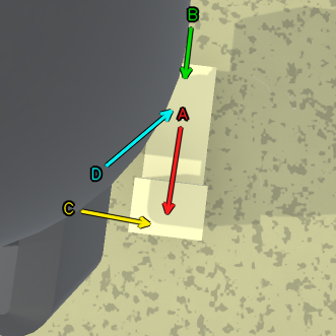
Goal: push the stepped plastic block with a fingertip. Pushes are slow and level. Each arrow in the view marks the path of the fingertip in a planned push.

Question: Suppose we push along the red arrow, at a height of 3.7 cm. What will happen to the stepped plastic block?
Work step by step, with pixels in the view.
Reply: The push goes from (180, 128) to (167, 212).
In the view, it goes mostly down.
The center of mass is at (174, 166).
The push's line passes through the center of mass.
Pushing down, through the center of mass, slides it with almost no turn.
Answer: It slides along with almost no turn.
